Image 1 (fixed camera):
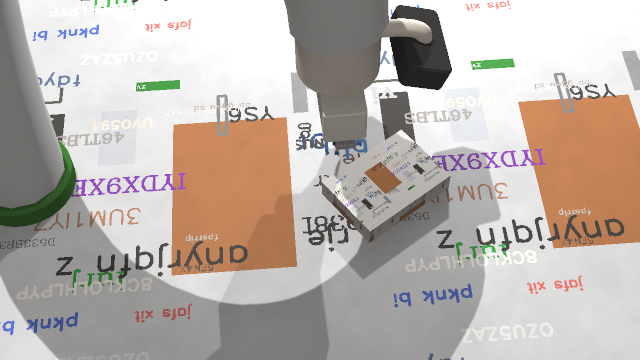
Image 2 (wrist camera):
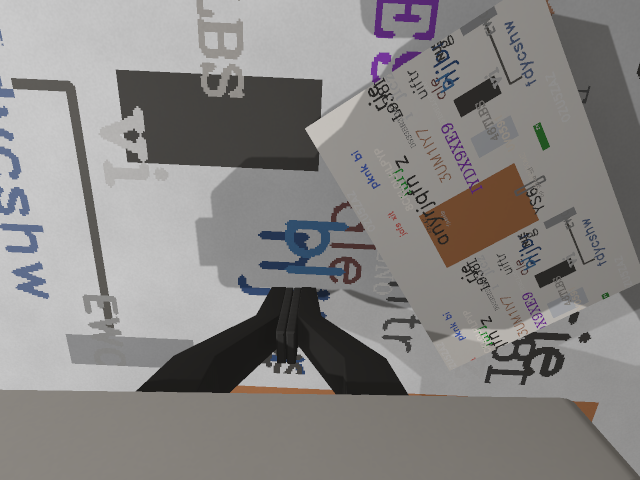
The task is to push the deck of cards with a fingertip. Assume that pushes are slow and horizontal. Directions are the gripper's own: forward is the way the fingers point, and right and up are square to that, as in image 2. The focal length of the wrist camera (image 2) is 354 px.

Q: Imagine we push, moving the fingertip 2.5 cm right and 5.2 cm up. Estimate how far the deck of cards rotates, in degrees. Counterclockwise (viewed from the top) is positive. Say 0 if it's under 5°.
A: -27

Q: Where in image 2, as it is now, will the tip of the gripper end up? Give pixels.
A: (375, 145)

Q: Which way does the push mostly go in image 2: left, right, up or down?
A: up

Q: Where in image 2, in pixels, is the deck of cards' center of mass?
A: (473, 202)

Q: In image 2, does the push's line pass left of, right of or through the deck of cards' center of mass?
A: Left of it
